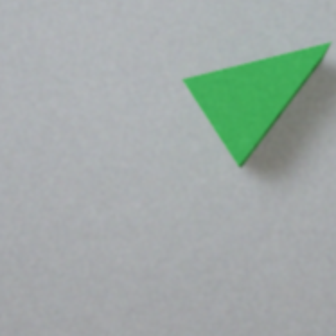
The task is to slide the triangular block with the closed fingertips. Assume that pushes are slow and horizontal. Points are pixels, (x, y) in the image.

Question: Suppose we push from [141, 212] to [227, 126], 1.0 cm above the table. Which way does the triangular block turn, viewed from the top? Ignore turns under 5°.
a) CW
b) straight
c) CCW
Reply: b
